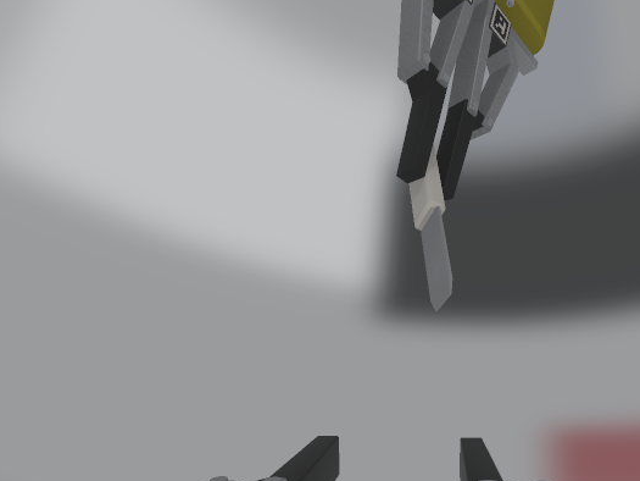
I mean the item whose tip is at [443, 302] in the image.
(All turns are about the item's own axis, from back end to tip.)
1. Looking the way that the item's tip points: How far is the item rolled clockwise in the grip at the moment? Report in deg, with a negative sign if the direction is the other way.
16.3
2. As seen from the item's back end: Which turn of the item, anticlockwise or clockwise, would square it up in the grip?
Anticlockwise
